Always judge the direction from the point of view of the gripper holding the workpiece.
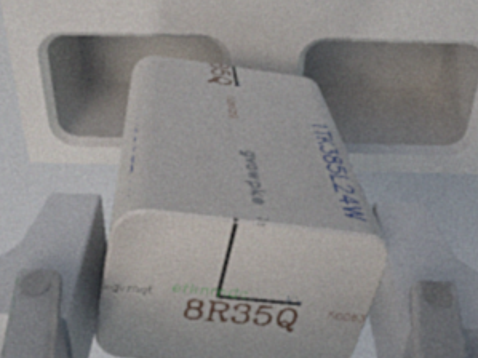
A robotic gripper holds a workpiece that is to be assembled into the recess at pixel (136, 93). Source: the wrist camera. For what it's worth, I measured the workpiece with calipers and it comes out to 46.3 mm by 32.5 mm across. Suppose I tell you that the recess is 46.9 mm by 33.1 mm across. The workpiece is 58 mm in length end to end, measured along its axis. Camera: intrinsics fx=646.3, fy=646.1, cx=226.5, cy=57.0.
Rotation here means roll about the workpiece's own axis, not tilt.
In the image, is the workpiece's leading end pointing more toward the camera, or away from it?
Away
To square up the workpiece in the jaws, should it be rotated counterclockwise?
Yes
